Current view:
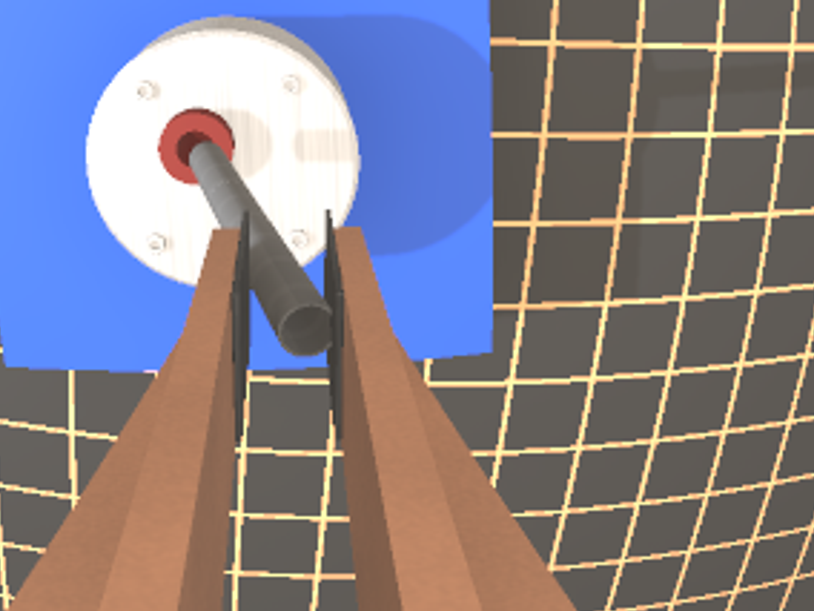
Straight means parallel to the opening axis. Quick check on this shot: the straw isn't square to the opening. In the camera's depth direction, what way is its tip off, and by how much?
Away from the camera, 5°

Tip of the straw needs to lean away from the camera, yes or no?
No

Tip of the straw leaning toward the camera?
No

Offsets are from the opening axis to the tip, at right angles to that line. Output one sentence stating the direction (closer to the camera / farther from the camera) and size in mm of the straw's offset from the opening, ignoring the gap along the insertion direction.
The straw is 1.2 mm closer to the camera.

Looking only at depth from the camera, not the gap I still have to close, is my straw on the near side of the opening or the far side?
It's on the near side.

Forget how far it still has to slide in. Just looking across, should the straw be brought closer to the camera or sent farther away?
farther away

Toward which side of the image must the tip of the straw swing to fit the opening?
Right

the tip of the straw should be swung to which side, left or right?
right

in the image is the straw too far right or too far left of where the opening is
too far right
